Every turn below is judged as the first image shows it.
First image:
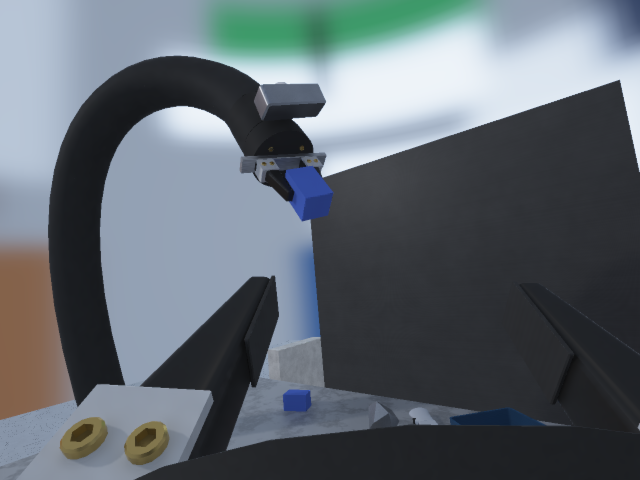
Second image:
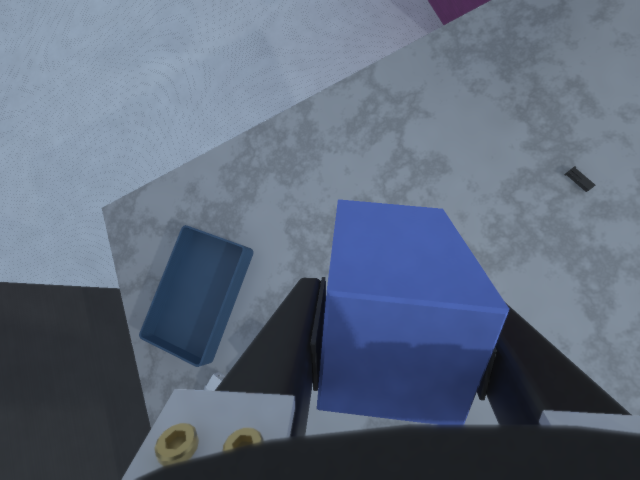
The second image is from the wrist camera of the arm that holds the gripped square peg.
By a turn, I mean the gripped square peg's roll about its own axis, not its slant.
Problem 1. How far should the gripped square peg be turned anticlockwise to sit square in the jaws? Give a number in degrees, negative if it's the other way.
-5
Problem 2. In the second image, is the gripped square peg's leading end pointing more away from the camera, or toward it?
Away
